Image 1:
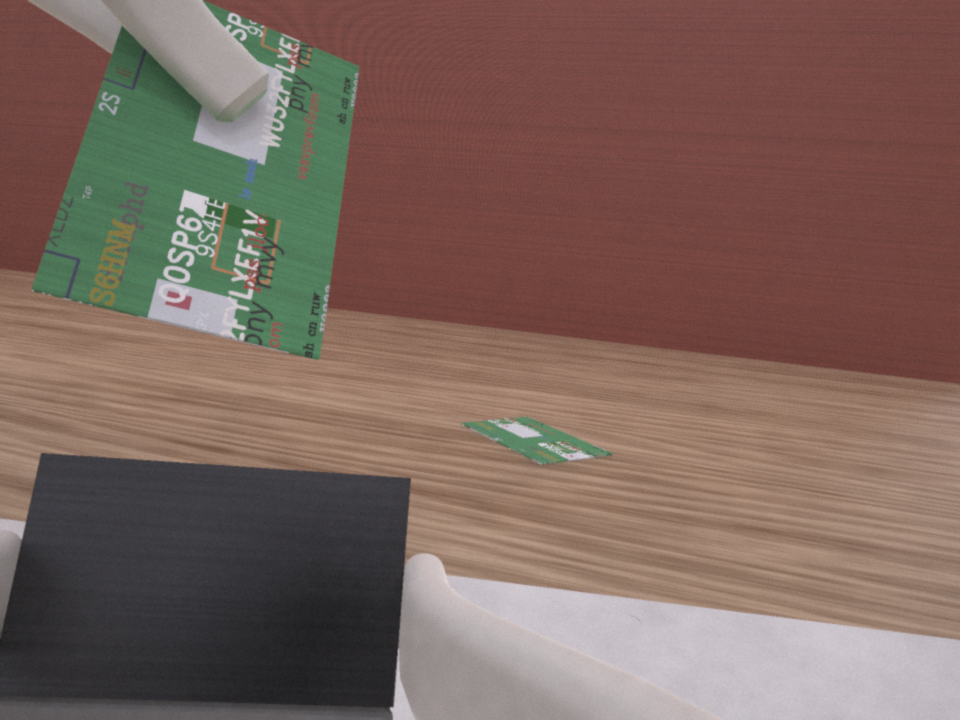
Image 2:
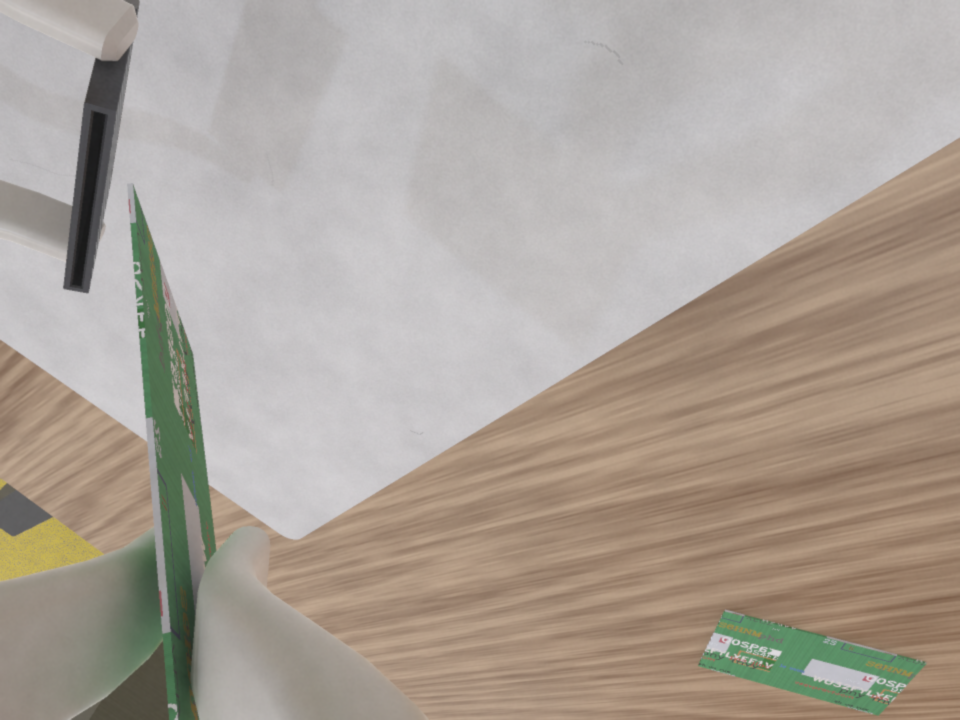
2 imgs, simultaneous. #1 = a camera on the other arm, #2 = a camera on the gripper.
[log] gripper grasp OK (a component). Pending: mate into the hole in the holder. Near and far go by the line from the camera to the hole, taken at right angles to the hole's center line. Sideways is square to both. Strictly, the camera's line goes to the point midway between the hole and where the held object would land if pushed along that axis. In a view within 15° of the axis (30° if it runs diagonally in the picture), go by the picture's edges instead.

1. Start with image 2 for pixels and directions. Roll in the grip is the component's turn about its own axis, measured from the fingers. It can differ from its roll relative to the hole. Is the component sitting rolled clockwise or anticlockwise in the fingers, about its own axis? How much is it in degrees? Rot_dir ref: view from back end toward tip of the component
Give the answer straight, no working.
1° anticlockwise
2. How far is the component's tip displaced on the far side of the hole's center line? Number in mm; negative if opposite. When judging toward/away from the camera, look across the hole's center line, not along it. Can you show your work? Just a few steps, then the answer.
Image 2: tip at (165, 281), hole at (86, 210)
Image 1: tip at (186, 327), hole at (233, 468)
Let g be the gap along the axis, d the offset away from image 2's camera, and s the offset to the right in image 2
s ≈ 16.7 mm
In image 2 it looks 9.6 mm out along the axis: 0.73 g + 0.68 d - 0.04 s = 9.6
In image 1 it looks -12.6 mm across the axis (right is positive): 0.98 d + 0.17 s = -12.6
Solving: g = 28.7 mm, d = -15.8 mm
Answer: -15.8
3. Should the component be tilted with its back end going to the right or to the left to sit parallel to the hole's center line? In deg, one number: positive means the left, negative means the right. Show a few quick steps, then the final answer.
Tip at (165, 281)
50 mm back along its center line: (189, 521)
If it were straight, that would be at (134, 522)
The difference has a component of 55.6 px to the right
At about 6.63 px/mm, that's 55.6 / 6.63 = 8.4 mm
Its back end leans asin(8.4 / 50) = 10° that way, so its tip points to the left
Answer: 10
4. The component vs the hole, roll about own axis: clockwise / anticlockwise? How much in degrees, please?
20° anticlockwise
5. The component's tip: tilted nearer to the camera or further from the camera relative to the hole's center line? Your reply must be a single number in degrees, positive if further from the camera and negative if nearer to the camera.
0
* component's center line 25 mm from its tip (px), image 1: (209, 224)
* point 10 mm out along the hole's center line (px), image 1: (242, 409)
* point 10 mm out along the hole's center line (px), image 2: (79, 243)
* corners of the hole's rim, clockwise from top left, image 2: (93, 113), (105, 116), (81, 287), (71, 285)
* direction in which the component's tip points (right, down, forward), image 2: [-0.28, -0.84, 0.47]
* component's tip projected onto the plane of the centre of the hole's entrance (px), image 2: (178, 179)
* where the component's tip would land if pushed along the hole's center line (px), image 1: (160, 475)
